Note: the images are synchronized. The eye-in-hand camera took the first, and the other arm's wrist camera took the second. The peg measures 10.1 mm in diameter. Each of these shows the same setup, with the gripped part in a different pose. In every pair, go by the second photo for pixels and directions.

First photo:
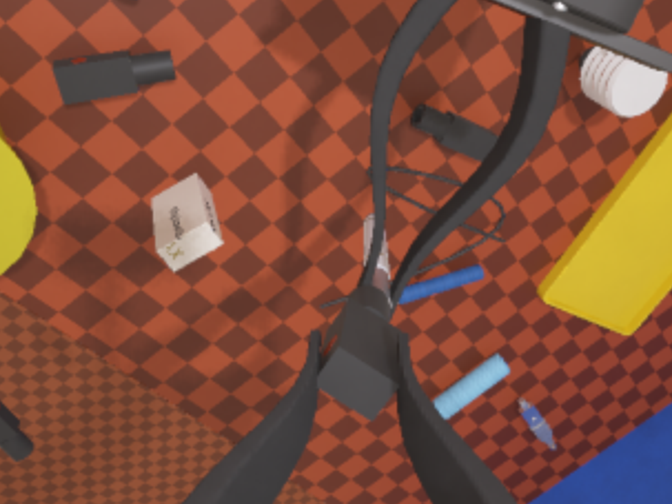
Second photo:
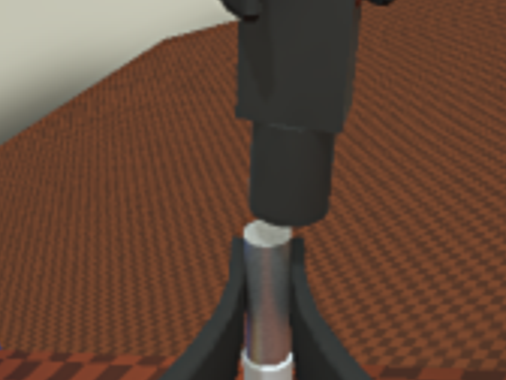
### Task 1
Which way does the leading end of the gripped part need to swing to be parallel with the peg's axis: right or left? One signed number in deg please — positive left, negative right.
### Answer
-3

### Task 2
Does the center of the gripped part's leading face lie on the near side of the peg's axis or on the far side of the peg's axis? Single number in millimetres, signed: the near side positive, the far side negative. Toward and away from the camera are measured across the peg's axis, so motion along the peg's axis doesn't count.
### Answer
0.6

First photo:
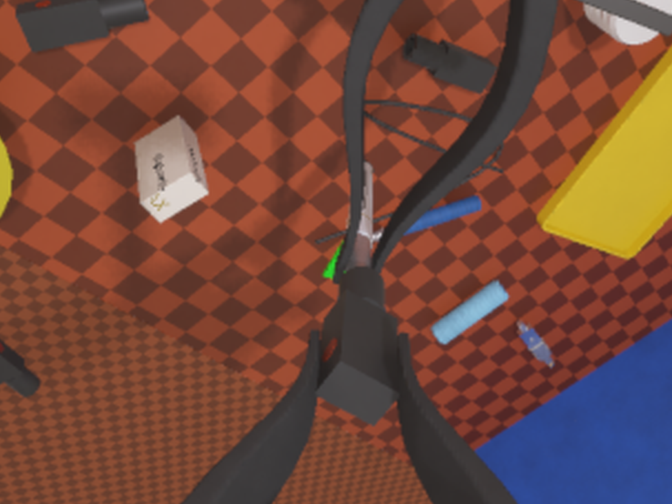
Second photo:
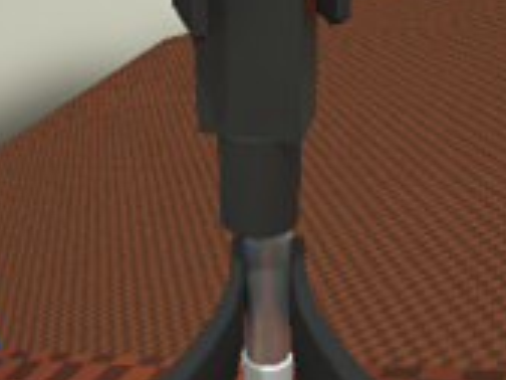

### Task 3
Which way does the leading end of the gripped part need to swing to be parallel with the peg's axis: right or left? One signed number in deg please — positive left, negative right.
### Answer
0

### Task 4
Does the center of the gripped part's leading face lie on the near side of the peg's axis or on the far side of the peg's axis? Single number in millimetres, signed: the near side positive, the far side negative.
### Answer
0.6

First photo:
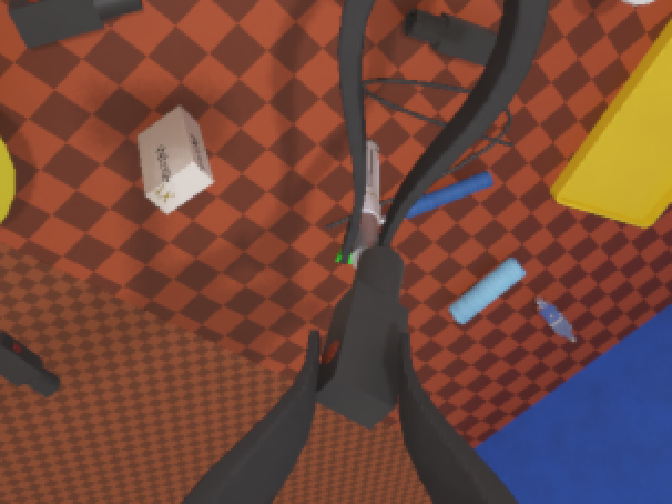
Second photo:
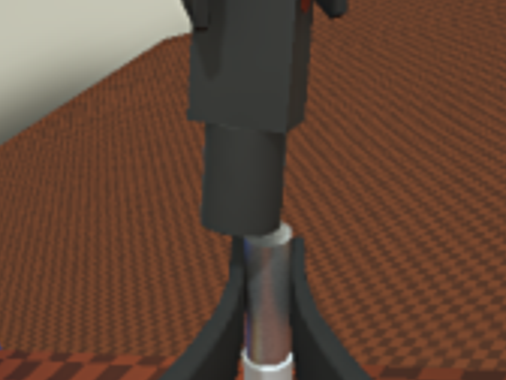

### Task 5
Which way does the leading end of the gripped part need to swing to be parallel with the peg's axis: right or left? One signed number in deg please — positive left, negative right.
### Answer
-4

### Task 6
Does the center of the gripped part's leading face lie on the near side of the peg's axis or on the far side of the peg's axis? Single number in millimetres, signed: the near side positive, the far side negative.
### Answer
1.5

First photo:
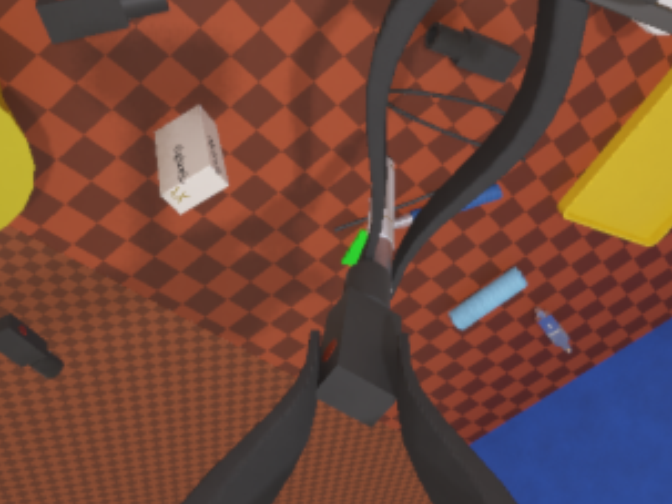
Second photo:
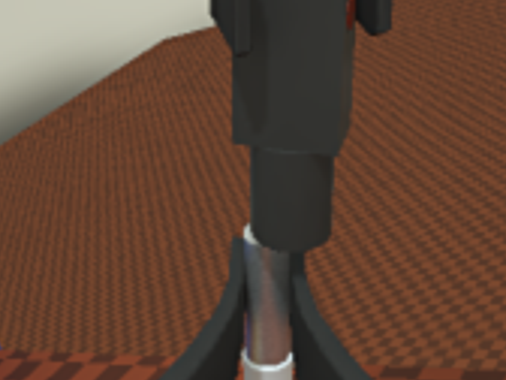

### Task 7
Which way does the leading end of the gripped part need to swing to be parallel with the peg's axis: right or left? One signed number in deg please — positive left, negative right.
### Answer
-1

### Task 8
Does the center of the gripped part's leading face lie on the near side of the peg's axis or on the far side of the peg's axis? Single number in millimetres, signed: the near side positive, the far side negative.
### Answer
3.1

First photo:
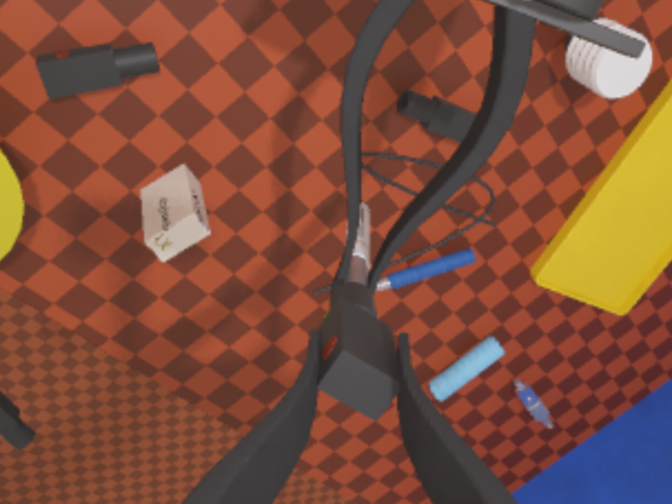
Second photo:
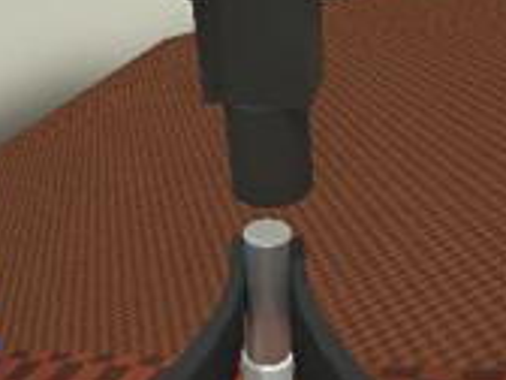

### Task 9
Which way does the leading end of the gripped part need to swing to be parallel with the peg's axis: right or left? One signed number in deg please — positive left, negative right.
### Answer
4

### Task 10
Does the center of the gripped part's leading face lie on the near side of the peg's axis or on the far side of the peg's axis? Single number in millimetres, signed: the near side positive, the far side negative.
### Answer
1.1

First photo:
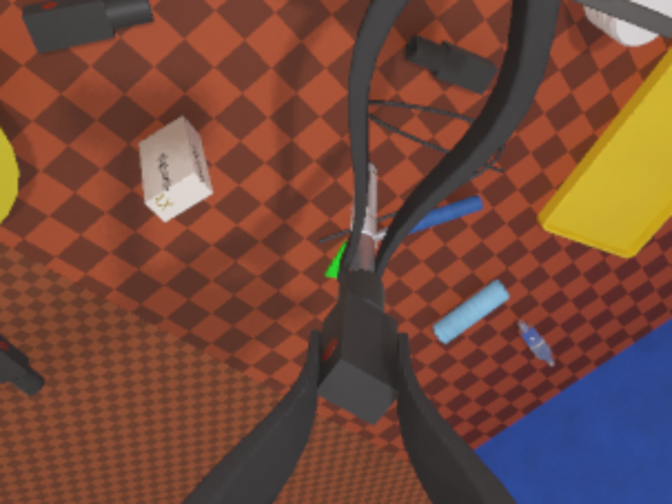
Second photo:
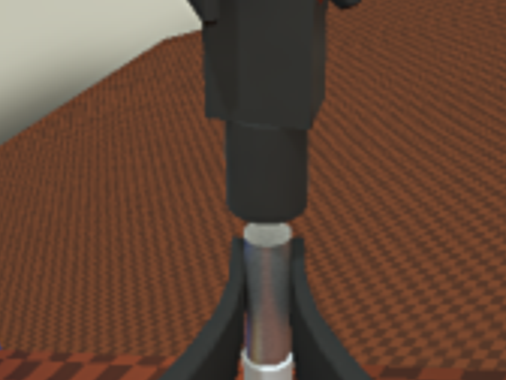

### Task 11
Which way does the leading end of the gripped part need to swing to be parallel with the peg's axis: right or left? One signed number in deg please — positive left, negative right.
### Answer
0

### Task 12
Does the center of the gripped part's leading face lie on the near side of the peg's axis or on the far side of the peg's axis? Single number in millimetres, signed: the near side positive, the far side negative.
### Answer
0.0
